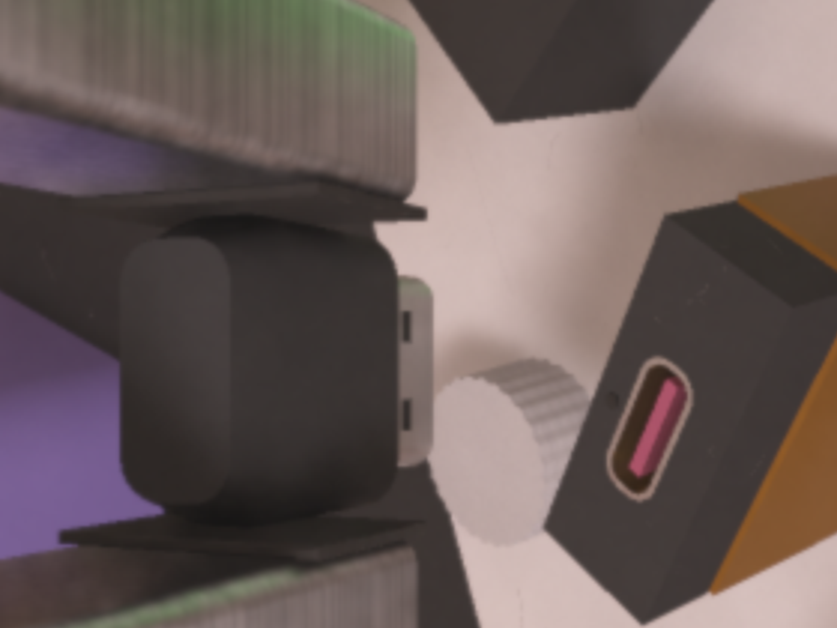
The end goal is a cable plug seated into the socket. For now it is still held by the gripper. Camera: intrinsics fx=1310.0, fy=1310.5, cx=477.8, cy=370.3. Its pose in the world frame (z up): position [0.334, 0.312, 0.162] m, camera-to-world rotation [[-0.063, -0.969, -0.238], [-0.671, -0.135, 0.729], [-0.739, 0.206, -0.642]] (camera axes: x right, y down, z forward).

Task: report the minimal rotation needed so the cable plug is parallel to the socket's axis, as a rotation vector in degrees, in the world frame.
[-23, -14, 0]

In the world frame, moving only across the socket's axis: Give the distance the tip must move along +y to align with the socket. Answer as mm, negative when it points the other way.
7.1

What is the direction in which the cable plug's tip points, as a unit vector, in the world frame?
[-0.24, 0.39, -0.89]

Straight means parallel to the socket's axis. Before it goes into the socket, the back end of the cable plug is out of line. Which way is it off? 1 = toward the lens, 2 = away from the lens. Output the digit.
1

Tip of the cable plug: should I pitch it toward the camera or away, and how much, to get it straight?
Toward, 27°

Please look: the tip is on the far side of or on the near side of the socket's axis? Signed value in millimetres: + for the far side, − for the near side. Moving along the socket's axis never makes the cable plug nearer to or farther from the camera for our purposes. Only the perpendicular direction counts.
-12.6

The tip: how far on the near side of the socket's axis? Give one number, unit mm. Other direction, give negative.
12.6

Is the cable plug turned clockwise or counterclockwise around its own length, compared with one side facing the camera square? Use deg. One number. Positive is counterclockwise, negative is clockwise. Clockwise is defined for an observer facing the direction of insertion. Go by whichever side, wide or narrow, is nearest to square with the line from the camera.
0

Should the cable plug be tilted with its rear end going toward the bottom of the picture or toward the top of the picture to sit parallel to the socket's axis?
Down

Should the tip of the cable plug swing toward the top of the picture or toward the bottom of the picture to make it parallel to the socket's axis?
Up

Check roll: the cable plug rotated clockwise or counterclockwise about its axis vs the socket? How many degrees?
Counterclockwise, 33°

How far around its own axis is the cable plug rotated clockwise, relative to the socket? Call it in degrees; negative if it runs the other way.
-33

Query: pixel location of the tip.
(405, 370)

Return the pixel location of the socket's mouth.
(648, 430)

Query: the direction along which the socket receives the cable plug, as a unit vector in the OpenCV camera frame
[0.74, -0.21, 0.64]

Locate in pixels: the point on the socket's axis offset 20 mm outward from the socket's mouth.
(525, 474)

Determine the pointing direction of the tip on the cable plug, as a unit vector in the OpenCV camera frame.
[0.41, 0.00, 0.91]

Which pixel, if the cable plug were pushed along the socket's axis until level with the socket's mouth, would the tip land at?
(692, 294)
